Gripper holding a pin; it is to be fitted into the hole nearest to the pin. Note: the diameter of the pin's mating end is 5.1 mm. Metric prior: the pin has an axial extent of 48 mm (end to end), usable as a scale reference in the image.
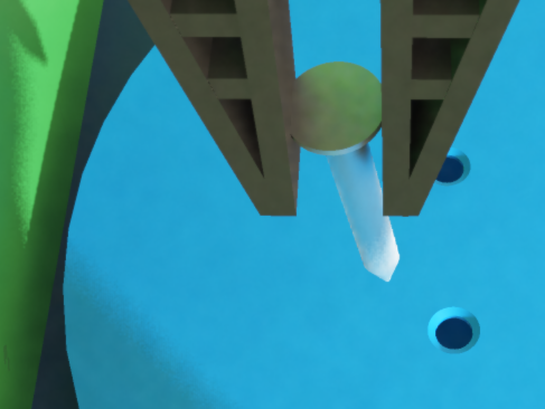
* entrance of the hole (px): (454, 330)
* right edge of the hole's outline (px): (472, 329)
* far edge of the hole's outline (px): (453, 313)
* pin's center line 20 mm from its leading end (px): (368, 218)
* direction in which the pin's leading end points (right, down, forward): [0.10, 0.45, 0.89]
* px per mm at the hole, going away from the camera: 5.6
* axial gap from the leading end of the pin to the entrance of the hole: 19.3 mm
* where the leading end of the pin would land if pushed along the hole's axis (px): (391, 339)

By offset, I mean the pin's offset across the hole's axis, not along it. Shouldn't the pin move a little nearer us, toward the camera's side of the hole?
No

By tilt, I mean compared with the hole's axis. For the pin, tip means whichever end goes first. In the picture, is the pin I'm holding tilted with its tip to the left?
No

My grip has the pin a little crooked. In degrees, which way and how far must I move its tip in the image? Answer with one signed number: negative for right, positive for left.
5°

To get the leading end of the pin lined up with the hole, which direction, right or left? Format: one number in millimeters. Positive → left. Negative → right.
-9.9

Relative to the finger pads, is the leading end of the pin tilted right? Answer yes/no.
yes

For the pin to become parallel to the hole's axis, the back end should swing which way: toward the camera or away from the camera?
away

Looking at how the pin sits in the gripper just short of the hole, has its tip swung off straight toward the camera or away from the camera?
Its tip has swung 6° away from the camera.
